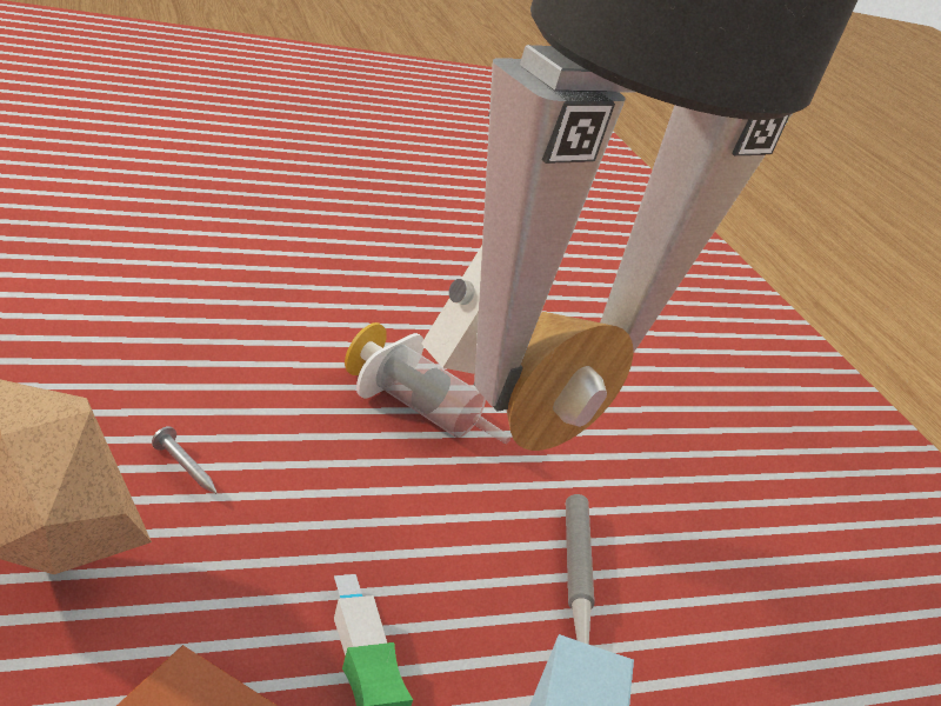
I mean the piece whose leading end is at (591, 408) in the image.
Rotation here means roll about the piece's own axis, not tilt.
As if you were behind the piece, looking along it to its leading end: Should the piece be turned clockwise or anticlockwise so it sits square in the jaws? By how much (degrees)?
Clockwise, 20 degrees
